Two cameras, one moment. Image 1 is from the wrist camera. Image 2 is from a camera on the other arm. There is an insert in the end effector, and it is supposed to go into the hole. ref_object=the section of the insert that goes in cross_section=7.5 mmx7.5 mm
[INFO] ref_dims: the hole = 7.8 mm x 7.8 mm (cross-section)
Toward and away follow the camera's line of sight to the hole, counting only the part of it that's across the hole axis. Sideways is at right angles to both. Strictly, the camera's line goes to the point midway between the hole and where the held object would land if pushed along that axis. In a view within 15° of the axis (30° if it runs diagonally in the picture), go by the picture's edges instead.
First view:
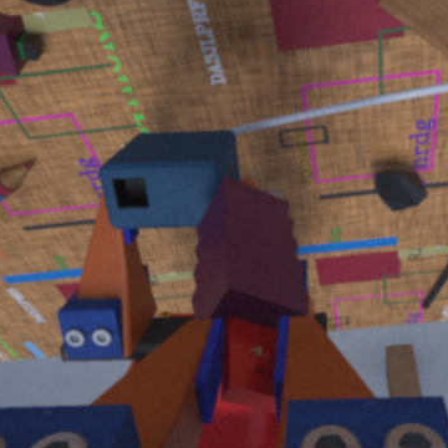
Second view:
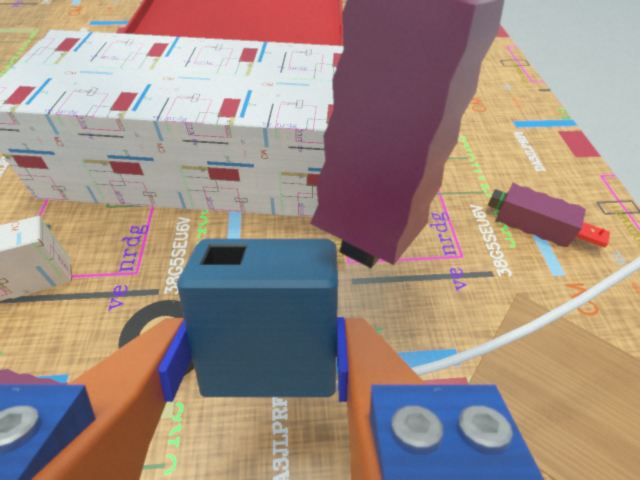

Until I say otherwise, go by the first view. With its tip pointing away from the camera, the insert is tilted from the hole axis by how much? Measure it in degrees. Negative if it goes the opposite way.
-2

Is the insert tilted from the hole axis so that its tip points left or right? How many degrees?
12° left

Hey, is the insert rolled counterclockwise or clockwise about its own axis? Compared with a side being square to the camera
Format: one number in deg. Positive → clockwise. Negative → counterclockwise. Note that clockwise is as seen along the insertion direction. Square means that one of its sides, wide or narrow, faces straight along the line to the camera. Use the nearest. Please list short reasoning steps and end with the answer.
Across its tip, its midline runs from (228, 195) to (254, 206)
Square to the camera, that would run from (227, 201) to (256, 200)
So it's rolled about 29° clockwise
=> 29

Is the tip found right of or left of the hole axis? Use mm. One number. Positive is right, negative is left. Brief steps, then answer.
Tip at (241, 200), hole at (130, 193)
Gap along the axis ≈ 1.8 mm
Pushed straight in, it lands at (242, 198)
Its miss has a component of 98.5 px right
Scale that way ≈ 3.89 px/mm
Offset = 98.5 / 3.89 = 25.3 mm
=> 25.3

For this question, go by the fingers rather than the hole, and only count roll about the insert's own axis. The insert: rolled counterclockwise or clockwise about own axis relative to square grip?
clockwise

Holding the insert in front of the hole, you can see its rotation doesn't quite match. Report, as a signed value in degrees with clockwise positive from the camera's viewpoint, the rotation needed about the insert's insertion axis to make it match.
-32 degrees

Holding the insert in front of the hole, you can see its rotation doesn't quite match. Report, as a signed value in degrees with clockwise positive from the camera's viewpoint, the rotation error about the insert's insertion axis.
+32 degrees
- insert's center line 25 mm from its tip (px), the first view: (245, 258)
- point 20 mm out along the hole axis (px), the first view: (102, 226)
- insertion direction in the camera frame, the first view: [0.00, -0.43, 0.90]
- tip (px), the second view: (363, 252)
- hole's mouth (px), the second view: (224, 253)
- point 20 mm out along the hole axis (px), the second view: (212, 163)
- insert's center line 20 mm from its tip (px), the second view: (386, 166)
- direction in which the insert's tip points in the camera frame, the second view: [-0.14, 0.77, 0.62]
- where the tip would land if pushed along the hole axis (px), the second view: (362, 259)

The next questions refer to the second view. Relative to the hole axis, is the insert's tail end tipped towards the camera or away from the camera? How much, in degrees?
10° towards
